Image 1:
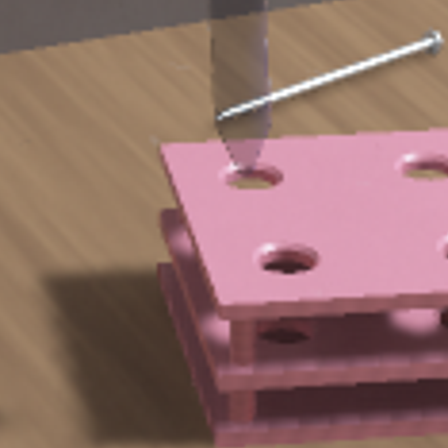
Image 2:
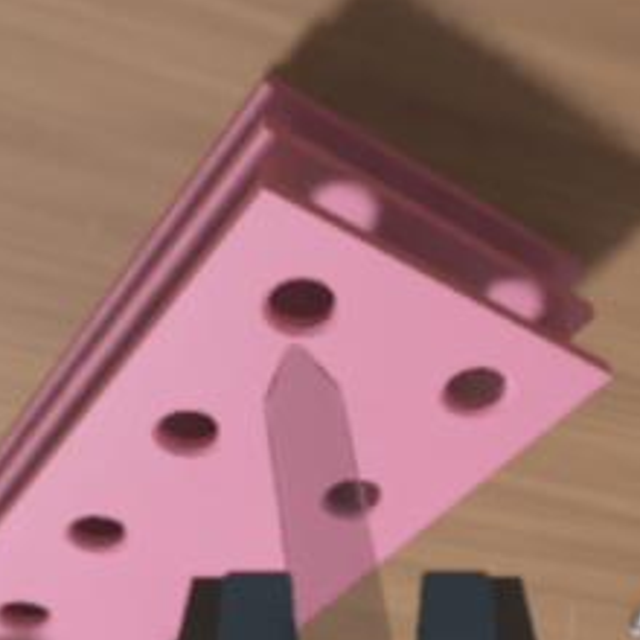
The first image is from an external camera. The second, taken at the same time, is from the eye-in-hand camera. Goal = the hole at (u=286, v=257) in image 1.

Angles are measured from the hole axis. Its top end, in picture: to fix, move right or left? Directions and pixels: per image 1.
right

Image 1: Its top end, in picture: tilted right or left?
left

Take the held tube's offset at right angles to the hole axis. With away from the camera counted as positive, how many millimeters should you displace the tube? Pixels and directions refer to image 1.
10 mm

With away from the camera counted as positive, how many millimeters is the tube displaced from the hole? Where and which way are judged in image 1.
-10 mm

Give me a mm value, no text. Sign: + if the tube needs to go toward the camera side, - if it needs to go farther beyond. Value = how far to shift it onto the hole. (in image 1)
-10

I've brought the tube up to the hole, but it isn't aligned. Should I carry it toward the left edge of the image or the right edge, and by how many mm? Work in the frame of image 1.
The right edge, 8 mm

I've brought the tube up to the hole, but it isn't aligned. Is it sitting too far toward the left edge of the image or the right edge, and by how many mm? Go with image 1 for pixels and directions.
The left edge, 8 mm

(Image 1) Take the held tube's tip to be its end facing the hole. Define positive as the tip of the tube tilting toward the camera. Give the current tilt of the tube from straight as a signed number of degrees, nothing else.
5

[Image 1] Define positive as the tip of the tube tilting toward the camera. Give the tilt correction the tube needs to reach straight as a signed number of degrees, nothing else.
-5
